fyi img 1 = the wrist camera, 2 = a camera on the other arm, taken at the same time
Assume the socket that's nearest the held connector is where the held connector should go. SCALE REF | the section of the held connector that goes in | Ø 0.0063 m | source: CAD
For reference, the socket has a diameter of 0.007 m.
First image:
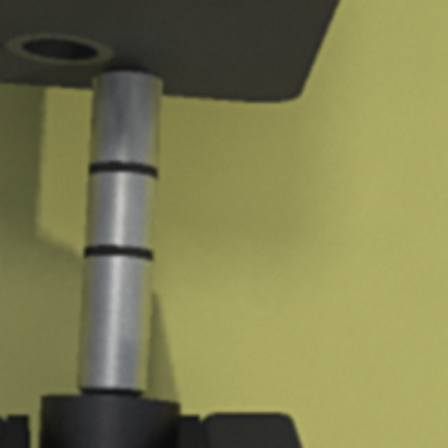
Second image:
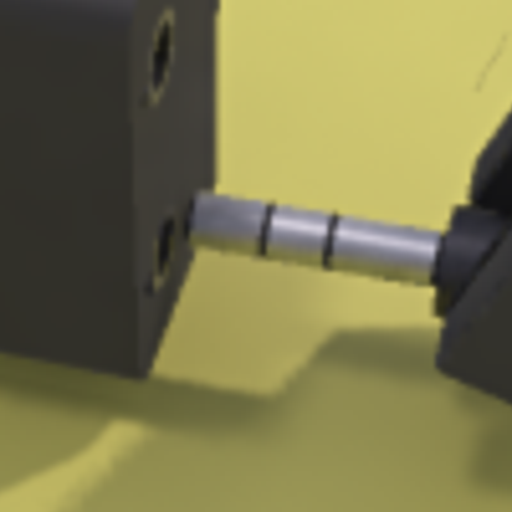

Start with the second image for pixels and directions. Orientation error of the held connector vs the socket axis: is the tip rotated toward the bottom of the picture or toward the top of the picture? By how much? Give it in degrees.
1° down
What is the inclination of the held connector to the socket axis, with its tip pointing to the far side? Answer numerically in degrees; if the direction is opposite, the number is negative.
-1
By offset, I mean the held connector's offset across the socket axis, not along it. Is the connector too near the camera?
No
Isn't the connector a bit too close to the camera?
No
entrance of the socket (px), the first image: (60, 49)
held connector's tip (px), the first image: (128, 70)
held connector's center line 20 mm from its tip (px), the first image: (116, 289)
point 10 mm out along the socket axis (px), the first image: (50, 158)
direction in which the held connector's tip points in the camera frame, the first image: [0.05, -0.99, 0.09]
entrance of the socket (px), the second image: (164, 246)
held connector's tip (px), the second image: (189, 217)
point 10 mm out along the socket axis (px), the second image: (248, 262)
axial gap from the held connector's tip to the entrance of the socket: 1.1 mm
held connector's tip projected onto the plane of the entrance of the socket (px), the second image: (179, 216)
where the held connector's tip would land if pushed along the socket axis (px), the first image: (129, 58)
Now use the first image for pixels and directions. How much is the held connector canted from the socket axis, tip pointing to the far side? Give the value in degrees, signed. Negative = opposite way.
0
